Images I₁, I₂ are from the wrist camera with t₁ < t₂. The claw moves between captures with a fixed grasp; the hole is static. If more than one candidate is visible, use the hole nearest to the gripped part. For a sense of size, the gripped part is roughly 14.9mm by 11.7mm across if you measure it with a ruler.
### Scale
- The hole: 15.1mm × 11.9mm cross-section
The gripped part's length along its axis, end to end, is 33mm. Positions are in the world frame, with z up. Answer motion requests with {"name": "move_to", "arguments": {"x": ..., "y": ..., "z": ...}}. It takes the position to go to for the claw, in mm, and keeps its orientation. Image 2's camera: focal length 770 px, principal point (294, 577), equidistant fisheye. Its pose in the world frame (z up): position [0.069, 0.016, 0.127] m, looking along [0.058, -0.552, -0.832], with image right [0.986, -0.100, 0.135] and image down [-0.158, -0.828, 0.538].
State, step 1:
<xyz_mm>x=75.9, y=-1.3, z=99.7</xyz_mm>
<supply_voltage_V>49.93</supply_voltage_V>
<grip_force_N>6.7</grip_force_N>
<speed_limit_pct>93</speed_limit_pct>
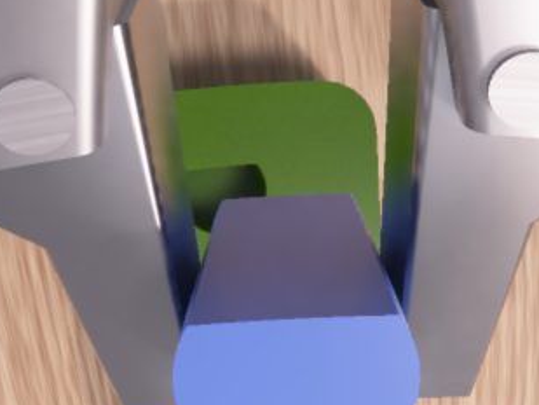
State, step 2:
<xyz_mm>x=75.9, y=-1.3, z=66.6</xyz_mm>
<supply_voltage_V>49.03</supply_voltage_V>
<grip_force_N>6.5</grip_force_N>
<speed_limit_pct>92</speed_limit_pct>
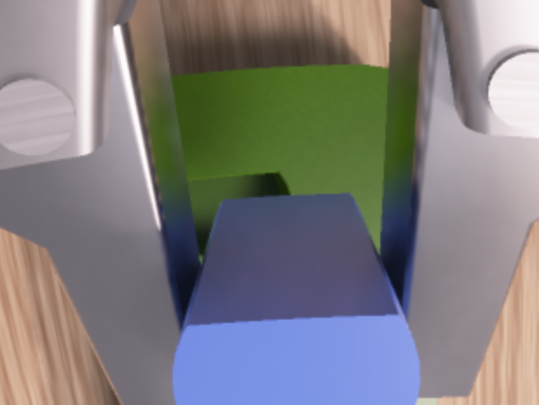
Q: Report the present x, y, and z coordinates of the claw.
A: x=75.9, y=-1.3, z=66.6
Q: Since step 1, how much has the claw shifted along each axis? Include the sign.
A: x=0.0, y=0.0, z=-33.1
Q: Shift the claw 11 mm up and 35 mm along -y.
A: {"name": "move_to", "arguments": {"x": 75.9, "y": -36.3, "z": 77.6}}
